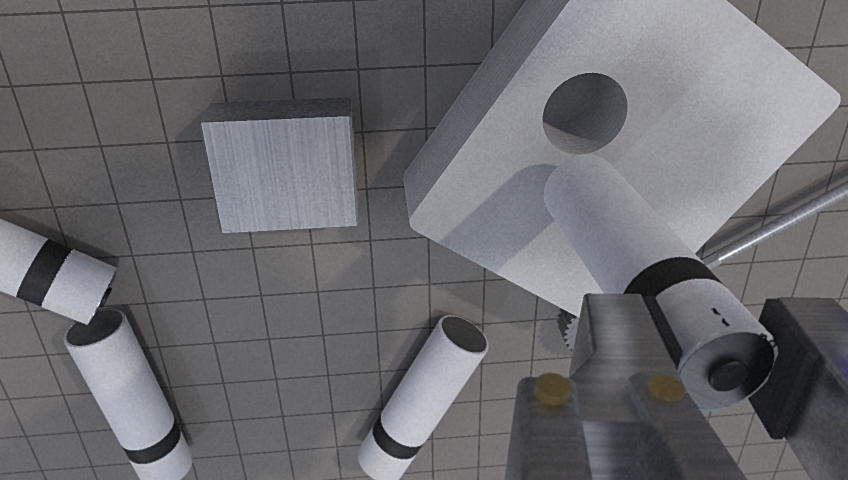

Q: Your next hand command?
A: Swing the grasped battery's rear end 4.6° to the left, pivoting on its tip. Move the grasped battery 2 mm to the right and 15 mm toward the top of the picture. Then push it straight in.
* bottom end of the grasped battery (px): (579, 188)
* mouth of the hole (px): (585, 114)
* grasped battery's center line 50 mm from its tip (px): (680, 315)
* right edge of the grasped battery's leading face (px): (615, 185)
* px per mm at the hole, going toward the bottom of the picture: 3.9
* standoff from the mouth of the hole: 10 mm
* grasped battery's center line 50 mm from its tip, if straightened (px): (659, 316)
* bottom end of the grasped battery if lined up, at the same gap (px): (597, 130)
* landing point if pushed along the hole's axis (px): (568, 170)
